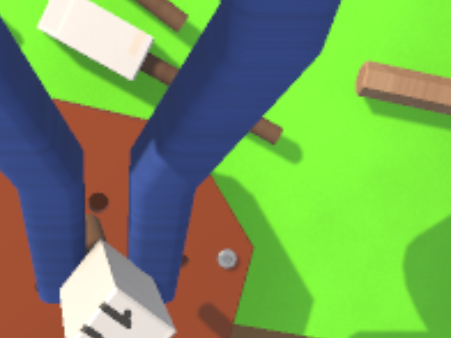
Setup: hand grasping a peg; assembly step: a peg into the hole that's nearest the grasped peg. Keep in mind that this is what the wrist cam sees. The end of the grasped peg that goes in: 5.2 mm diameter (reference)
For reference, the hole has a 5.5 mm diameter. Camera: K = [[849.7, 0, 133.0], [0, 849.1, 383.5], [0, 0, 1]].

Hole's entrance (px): (98, 203)
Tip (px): (89, 225)
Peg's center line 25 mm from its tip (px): (98, 255)
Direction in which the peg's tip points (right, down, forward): [-0.12, -0.42, 0.90]
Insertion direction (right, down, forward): [-0.03, -0.34, 0.94]
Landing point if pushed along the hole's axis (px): (92, 205)
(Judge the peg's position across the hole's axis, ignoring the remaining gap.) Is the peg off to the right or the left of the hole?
It's off to the left.
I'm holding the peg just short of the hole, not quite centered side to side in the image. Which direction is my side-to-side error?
Leftward.
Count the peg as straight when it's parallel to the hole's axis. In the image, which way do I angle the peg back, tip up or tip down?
Tip down
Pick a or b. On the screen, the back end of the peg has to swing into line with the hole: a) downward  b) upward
b
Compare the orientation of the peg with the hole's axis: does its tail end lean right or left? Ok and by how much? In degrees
5 deg right
